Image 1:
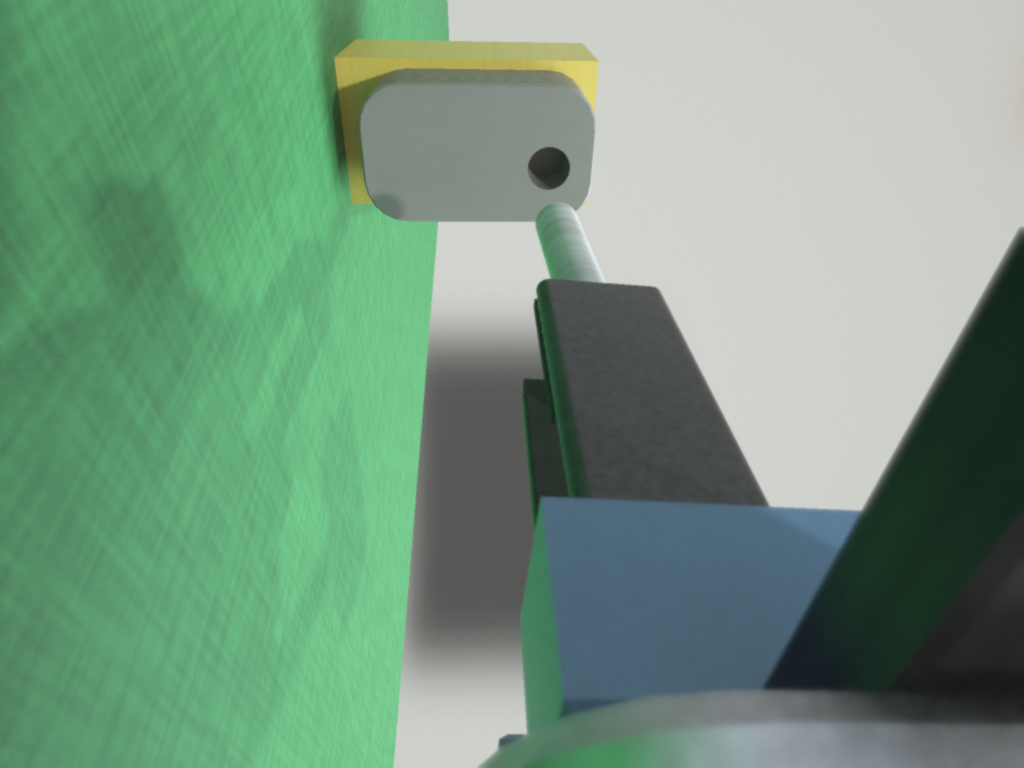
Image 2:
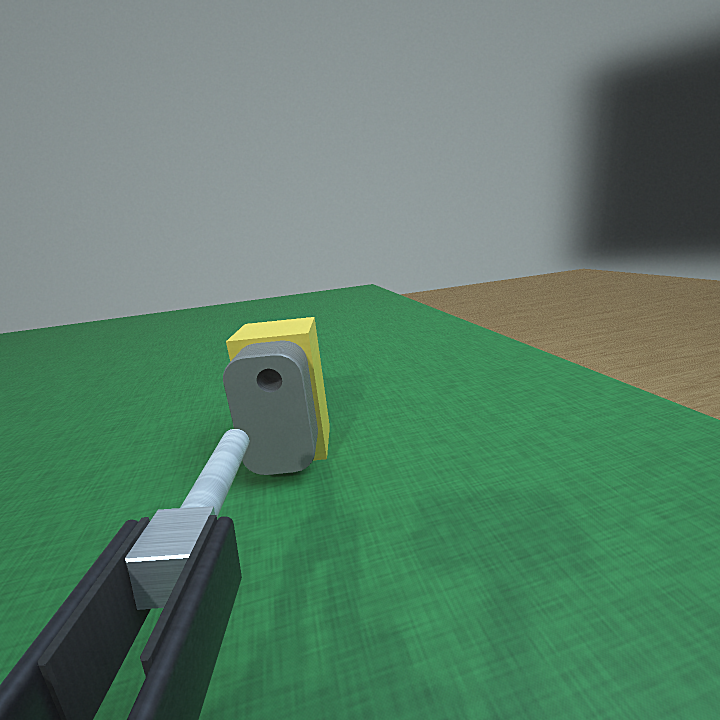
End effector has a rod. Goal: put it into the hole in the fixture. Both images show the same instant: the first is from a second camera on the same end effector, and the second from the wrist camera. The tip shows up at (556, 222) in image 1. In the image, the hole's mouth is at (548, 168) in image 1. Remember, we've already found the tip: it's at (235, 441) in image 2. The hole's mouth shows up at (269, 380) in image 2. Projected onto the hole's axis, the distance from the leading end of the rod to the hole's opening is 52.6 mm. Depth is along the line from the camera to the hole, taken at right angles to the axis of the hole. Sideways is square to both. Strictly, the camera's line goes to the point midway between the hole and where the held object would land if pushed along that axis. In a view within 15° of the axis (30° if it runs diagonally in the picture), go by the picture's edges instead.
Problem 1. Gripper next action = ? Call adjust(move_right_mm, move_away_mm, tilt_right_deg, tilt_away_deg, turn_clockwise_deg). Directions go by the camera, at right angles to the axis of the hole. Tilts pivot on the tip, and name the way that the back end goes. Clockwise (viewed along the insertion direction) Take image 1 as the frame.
adjust(1.7, 3.6, -2, -4, 0)
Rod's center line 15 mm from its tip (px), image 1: (566, 251)
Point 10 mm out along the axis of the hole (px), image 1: (551, 178)
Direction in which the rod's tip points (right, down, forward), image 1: [-0.09, -0.60, 0.79]
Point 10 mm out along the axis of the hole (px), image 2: (265, 388)
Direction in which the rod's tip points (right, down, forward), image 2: [-0.08, -0.26, 0.96]
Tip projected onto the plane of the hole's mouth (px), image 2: (264, 386)
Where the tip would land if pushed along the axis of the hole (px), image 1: (540, 159)
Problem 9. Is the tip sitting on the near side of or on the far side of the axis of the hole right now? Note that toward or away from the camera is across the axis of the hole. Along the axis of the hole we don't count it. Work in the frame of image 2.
Far side
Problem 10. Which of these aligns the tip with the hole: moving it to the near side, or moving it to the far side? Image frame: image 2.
Near side
